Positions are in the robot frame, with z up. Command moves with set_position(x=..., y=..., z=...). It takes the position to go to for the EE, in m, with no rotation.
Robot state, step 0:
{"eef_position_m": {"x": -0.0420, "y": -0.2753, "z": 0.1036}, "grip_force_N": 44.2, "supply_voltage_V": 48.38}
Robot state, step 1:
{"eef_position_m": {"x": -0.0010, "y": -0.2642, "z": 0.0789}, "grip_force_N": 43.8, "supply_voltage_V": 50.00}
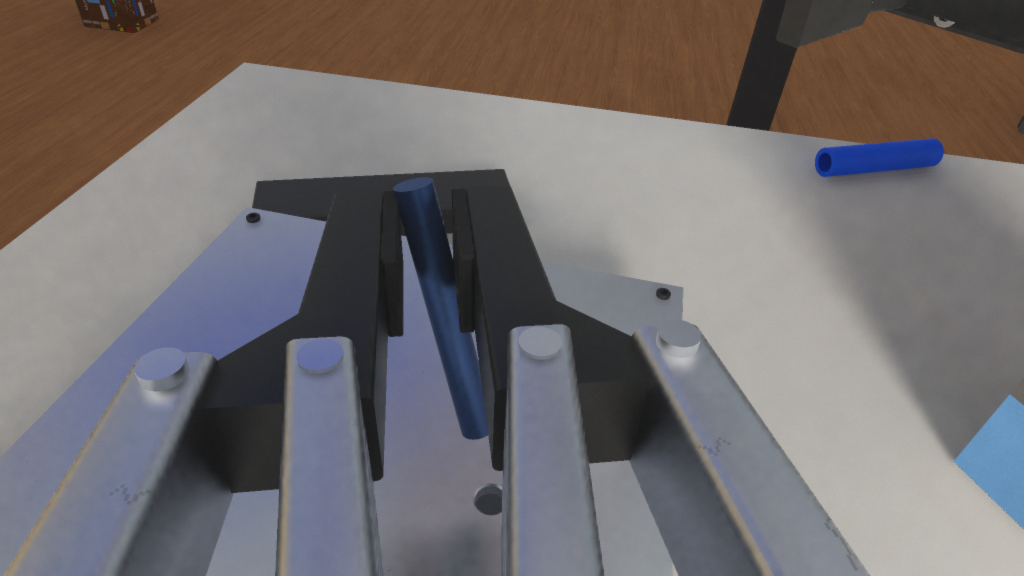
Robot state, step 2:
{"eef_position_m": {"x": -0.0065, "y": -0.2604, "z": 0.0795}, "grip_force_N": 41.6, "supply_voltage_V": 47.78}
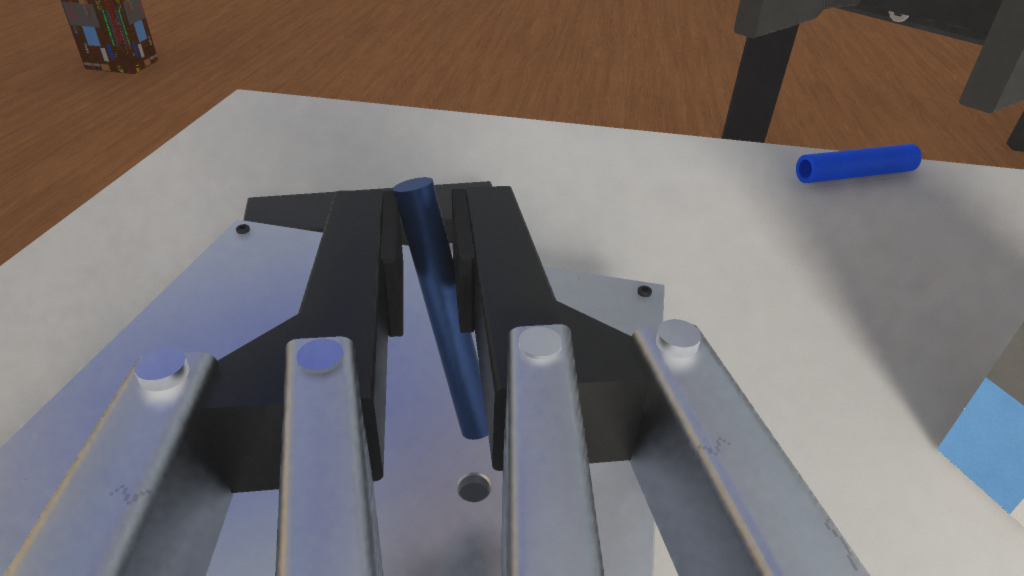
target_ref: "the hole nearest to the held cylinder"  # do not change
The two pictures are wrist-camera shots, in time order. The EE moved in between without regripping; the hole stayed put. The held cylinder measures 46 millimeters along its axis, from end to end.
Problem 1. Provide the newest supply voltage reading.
47.78 V

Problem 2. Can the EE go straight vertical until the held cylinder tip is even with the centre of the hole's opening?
set_position(x=-0.0065, y=-0.2604, z=0.0605)

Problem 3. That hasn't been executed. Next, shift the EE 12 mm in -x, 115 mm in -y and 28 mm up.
set_position(x=-0.0185, y=-0.3754, z=0.1075)

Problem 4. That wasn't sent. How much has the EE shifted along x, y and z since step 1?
{"x": -0.0055, "y": 0.0038, "z": 0.0006}

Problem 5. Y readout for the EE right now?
-0.2604
